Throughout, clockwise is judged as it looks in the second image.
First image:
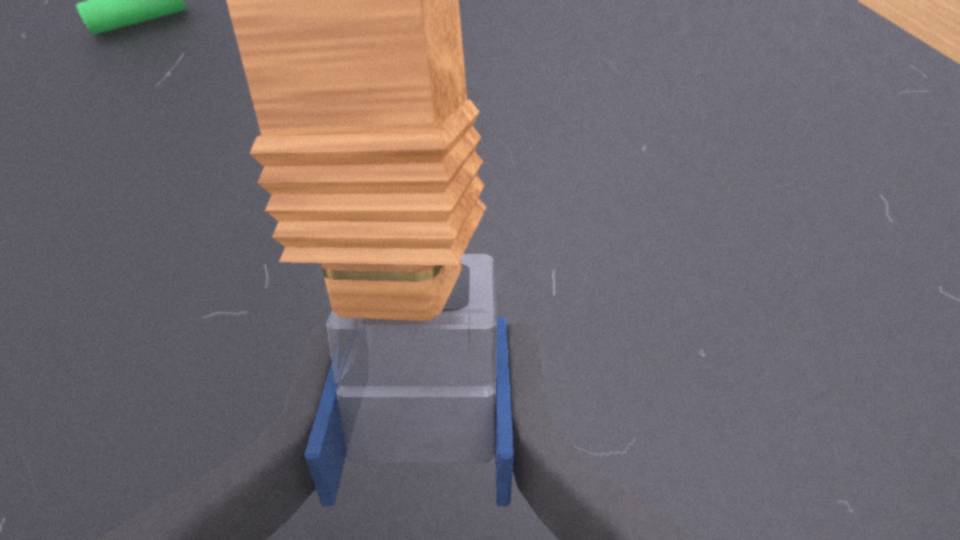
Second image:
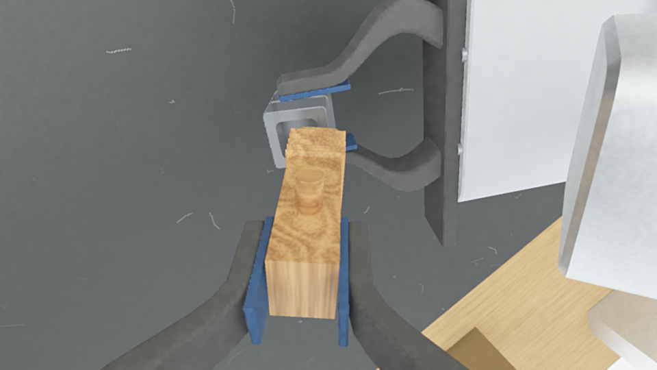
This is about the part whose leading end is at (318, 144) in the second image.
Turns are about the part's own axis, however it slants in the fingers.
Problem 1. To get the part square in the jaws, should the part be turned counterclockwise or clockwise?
counterclockwise

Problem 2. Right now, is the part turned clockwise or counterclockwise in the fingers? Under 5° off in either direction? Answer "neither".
neither
